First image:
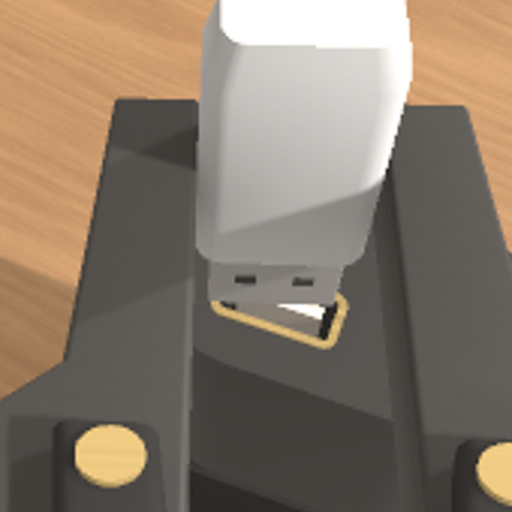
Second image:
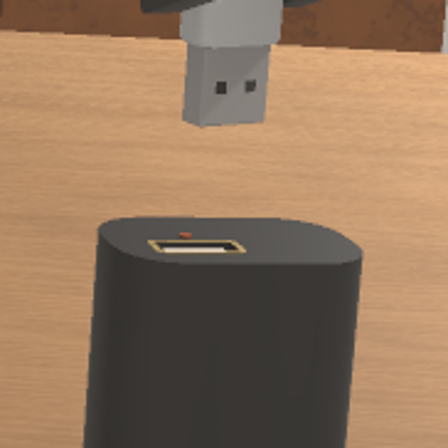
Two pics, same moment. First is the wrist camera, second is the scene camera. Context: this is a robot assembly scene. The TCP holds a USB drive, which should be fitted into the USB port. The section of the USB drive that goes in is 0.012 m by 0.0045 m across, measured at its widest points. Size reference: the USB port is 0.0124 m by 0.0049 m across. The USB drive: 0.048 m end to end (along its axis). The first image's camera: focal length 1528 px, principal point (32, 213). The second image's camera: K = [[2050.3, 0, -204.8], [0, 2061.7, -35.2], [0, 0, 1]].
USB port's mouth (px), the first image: (279, 304)
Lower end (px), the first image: (270, 283)
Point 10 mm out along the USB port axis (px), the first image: (285, 267)
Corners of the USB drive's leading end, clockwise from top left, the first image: (209, 259), (333, 263), (334, 306), (207, 302)
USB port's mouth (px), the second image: (196, 246)
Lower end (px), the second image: (223, 121)
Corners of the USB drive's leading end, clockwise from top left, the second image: (180, 120), (246, 116), (265, 122), (199, 127)
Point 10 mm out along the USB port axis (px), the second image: (201, 182)
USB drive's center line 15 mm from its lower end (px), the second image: (231, 21)
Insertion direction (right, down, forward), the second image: [-0.04, 0.99, 0.15]
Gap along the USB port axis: 21 mm
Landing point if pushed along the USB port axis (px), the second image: (212, 260)
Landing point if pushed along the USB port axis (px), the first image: (259, 360)
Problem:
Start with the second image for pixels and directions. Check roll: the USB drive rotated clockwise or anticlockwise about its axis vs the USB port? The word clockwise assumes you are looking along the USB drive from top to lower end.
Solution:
Anticlockwise
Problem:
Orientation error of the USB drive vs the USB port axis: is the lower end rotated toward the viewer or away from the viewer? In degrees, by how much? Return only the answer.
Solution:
0°
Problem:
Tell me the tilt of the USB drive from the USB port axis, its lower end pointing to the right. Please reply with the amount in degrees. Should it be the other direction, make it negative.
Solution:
0
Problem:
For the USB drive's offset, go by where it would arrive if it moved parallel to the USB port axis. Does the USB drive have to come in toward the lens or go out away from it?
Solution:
out
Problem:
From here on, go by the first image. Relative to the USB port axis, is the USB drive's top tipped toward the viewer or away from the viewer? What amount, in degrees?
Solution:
0°
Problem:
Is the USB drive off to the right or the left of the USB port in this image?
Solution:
The left
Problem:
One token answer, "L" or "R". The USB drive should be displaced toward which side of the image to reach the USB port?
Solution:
R
